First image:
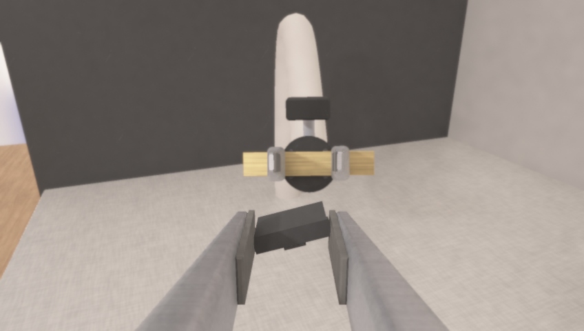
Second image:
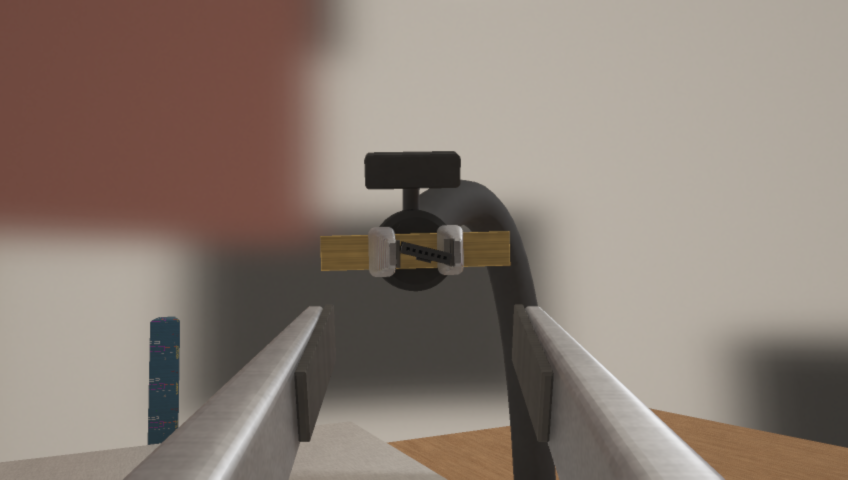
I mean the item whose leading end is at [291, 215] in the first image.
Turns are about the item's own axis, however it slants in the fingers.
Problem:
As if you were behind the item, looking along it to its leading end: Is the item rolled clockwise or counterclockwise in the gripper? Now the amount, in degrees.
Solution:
counterclockwise, 15 degrees
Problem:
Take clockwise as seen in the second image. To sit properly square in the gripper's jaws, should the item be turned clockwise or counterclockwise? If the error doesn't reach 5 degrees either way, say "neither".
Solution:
counterclockwise
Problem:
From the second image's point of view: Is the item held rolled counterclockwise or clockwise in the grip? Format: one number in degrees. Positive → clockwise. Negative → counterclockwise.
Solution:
15
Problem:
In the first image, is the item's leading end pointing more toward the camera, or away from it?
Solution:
away
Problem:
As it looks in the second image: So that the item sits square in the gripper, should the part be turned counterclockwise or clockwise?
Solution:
counterclockwise
